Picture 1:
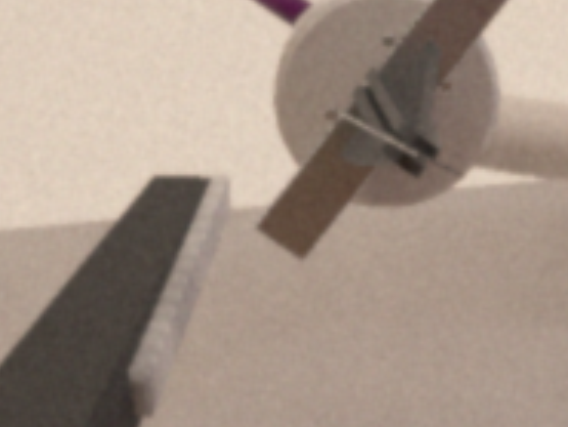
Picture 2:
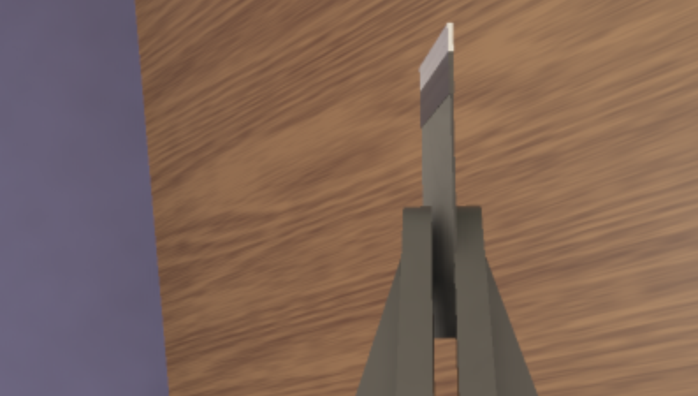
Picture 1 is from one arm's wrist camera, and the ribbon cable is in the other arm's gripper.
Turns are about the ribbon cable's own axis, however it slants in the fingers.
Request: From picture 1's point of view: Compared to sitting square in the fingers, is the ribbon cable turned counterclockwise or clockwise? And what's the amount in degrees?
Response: counterclockwise, 10.7 deg
